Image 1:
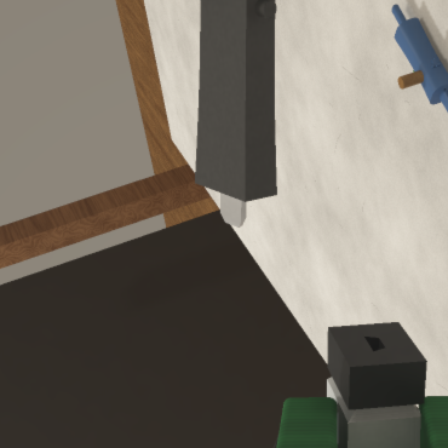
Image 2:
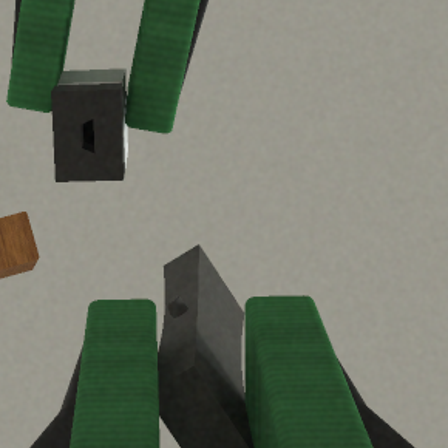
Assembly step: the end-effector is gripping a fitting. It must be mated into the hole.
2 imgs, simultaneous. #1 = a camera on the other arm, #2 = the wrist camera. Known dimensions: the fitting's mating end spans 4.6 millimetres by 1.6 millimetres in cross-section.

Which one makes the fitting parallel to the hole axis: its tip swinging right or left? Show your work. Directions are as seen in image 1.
Tip at [234, 224]
20 mm back along its center line: [236, 77]
If it were straight, that would be at [230, 76]
The difference has a component of 6.2 px right
At about 7.56 px/mm, that's 6.2 / 7.56 = 0.8 mm
Its tail end leans asin(0.8 / 20) = 2° that way, so its tip points left
So: right

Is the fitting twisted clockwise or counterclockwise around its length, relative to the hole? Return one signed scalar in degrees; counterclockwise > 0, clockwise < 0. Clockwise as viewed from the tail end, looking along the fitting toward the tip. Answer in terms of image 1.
32

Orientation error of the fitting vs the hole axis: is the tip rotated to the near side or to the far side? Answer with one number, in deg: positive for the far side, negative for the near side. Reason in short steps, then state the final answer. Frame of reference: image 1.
If it were straight, the fitting would be seen about 74° from end-on
It's seen about 72° from end-on
Its tail end leans 74 - 72 = 2° to the near side, so its tip points to the far side
So: 2

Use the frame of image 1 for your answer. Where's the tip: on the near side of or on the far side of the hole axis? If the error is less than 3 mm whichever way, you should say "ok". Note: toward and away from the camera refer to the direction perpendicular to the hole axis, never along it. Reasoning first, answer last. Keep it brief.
Tip at [234, 224], hole at [375, 343]
Gap along the axis ≈ 11.8 mm
Pushed straight in, it lands at [237, 302]
Its miss has a component of 40.9 px to the far side
Scale that way ≈ 2.72 px/mm
Offset = 40.9 / 2.72 = 15.0 mm
So: far side
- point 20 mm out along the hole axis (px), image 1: [381, 193]
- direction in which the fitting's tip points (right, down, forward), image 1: [-0.02, 0.88, 0.47]
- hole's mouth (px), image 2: [87, 136]
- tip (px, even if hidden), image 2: [204, 279]
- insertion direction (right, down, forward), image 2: [0.10, -0.29, 0.95]
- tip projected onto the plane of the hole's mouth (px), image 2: [201, 255]

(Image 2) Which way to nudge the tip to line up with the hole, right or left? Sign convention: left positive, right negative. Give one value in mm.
17.1

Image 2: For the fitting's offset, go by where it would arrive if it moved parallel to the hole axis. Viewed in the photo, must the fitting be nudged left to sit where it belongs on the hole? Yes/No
Yes

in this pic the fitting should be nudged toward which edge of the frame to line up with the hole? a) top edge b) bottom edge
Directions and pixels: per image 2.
a
